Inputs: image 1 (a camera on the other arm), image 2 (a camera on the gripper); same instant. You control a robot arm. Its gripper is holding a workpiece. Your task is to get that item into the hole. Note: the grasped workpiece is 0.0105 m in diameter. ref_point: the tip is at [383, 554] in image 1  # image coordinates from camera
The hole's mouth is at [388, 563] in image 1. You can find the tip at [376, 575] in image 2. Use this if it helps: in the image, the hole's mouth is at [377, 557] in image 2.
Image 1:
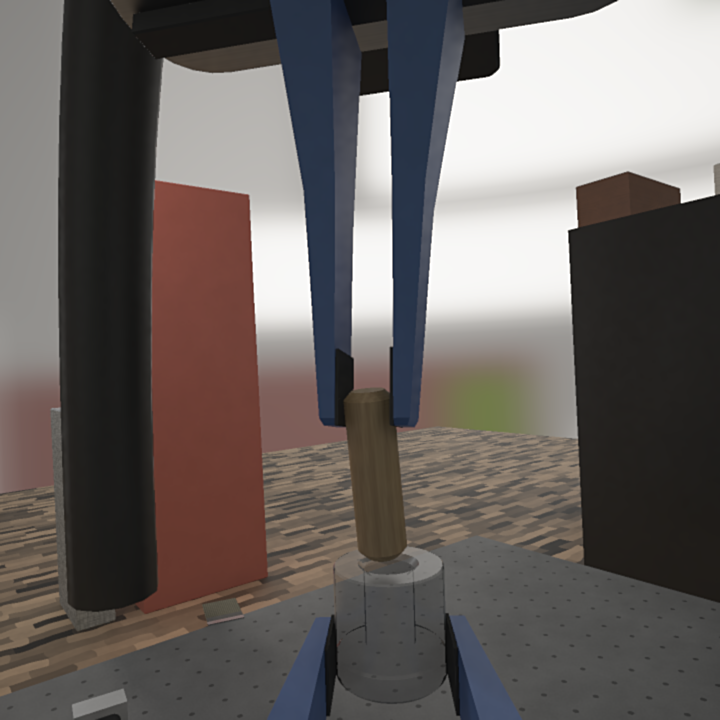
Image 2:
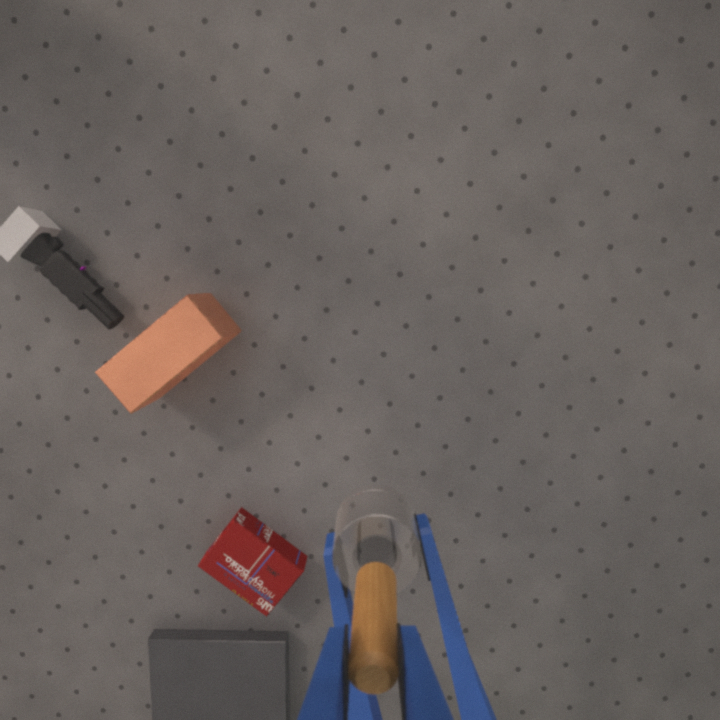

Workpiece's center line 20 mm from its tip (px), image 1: [374, 462]
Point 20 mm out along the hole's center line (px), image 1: [385, 471]
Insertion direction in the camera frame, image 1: [0.03, 1.00, 0.00]
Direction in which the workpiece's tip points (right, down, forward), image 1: [0.09, 0.99, 0.08]
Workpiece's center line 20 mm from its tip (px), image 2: [374, 627]
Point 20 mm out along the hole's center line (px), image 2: [379, 598]
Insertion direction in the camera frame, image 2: [0.01, -0.13, 0.99]
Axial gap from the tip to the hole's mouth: 3.1 mm
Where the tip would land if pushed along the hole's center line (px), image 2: [376, 570]
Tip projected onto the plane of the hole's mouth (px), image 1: [383, 568]

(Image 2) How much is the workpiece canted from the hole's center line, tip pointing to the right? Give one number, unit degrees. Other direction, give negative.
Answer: 3

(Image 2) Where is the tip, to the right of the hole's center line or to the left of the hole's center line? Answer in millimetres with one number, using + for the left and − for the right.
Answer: 0.4

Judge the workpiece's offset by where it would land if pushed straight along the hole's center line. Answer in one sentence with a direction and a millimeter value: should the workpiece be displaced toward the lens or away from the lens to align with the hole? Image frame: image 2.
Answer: It should be displaced 3.5 mm toward the lens.

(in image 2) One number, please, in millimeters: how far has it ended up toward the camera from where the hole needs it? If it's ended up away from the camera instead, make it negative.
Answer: -3.5 mm

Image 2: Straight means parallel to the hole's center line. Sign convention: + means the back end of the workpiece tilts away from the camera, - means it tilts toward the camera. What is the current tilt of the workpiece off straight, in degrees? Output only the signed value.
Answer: +5

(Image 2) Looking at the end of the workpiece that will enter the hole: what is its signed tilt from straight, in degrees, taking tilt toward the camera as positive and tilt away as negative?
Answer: 5°
